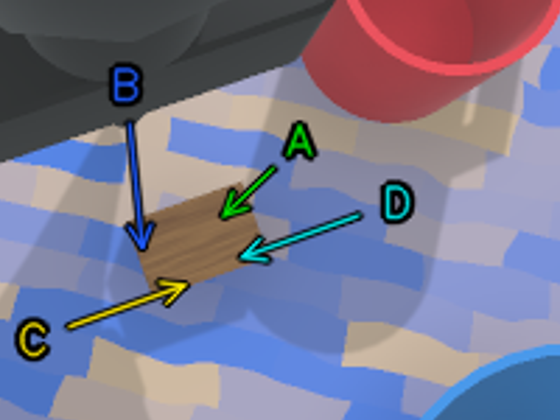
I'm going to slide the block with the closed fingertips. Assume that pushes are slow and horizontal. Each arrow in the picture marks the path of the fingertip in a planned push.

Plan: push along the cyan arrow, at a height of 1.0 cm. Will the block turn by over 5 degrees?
Yes.
